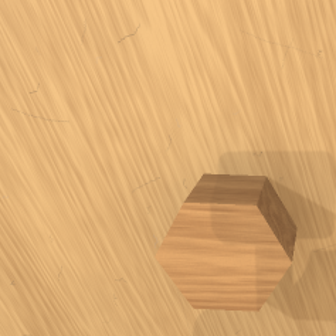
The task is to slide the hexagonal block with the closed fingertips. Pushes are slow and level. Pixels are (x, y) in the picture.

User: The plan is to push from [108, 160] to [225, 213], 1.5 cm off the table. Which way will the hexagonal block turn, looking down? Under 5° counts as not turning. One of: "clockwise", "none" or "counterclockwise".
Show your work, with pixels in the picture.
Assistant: In the picture, it goes mostly right.
The center of mass is at [230, 241].
The push's line passes above the center of mass.
Pushing right, above the center of mass, turns it clockwise.
Answer: clockwise
